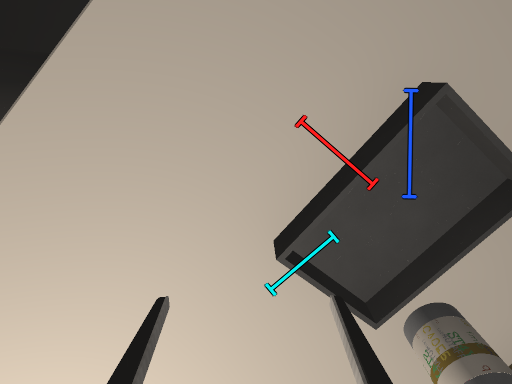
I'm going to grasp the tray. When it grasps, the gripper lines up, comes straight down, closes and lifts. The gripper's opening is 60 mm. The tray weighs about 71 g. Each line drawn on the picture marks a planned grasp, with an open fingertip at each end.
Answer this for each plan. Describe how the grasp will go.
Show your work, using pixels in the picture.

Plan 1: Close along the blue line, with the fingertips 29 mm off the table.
Open fingertips: [411, 90] and [409, 196]
Way in: clear.
Between the pads: nothing. They close 4 mm short of it.
Answer: The fingers miss it, and close on air.
